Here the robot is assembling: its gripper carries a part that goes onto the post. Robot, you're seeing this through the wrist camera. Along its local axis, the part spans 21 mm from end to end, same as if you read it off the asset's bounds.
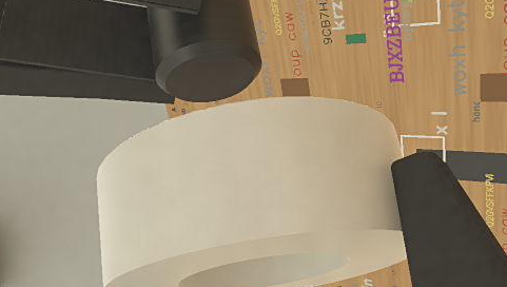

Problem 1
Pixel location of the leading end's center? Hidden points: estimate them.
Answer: (246, 168)

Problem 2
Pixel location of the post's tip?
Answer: (210, 80)

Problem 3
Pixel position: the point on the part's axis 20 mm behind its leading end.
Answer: (263, 271)

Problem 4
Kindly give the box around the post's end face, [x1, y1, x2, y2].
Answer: [165, 53, 254, 102]

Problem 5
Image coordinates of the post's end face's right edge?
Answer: (254, 72)

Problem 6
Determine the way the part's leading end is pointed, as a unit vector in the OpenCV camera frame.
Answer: [-0.14, -0.93, 0.34]

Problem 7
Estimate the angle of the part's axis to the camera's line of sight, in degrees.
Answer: 69°

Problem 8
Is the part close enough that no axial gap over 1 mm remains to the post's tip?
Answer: No

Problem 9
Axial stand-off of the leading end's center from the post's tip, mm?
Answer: 23.0 mm

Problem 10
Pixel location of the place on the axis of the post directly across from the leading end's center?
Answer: (226, 179)

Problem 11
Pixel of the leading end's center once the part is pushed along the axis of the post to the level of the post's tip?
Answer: (228, 66)

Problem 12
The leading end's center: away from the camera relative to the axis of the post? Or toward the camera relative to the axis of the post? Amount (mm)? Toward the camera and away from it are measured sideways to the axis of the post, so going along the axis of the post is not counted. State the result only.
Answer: Toward, 4.2 mm

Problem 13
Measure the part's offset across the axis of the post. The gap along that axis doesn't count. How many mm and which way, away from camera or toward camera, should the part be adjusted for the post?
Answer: 4.2 mm away from the camera.

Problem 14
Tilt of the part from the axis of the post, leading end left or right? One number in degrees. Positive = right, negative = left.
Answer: +1

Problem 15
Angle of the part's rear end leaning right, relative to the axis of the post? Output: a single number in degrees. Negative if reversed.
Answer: -1
